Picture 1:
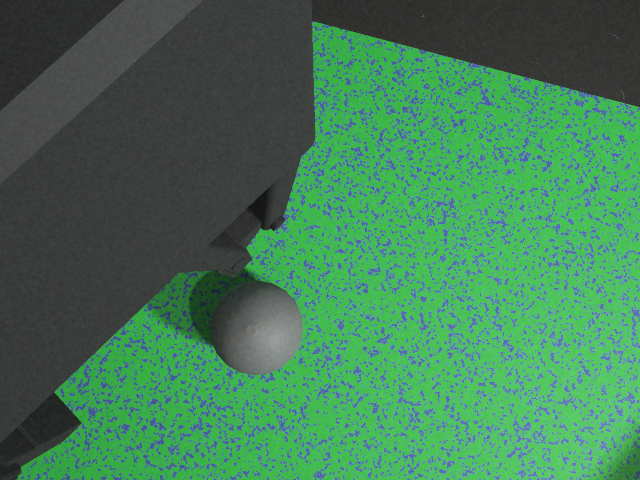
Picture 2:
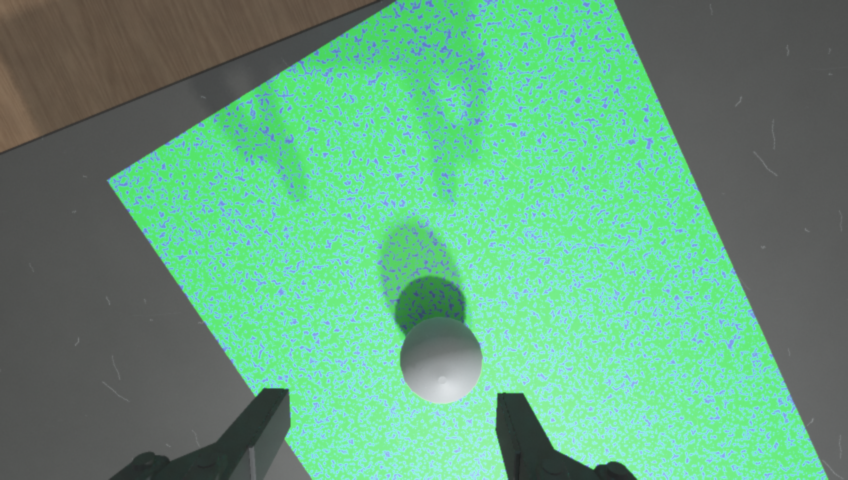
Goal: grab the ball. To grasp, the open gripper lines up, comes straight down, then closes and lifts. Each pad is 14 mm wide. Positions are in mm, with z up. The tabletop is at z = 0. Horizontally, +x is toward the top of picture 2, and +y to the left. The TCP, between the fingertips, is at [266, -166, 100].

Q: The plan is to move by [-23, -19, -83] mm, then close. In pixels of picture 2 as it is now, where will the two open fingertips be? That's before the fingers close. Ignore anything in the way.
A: [380, 356] and [505, 359]

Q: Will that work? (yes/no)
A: yes
